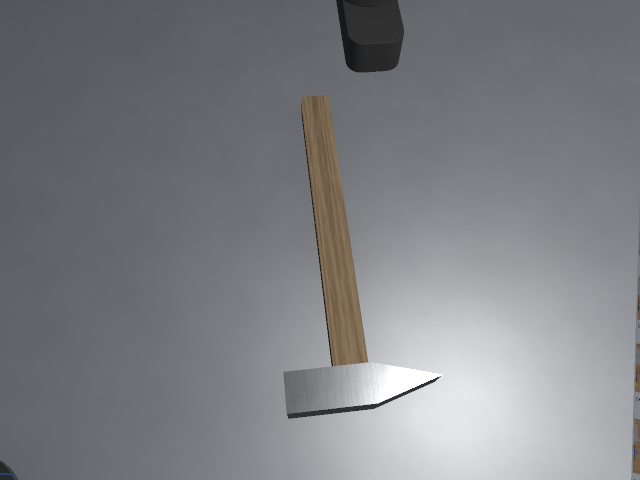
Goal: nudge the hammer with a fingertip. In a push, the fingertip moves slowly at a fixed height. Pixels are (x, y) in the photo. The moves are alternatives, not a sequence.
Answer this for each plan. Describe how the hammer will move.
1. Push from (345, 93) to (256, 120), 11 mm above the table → It slides, and turns counterclockwise by about 20° (seen from above).
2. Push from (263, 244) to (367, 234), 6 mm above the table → It slides, and turns clockwise by about 25° (seen from above).
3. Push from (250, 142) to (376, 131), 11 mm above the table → It slides, and turns clockwise by about 20° (seen from above).
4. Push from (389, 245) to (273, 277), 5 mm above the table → It slides, and turns counterclockwise by about 40° (seen from above).
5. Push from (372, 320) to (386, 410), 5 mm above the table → It slides, and turns clockwise by about 30° (seen from above).
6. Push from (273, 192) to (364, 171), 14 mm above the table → It slides, and turns clockwise by about 20° (seen from above).
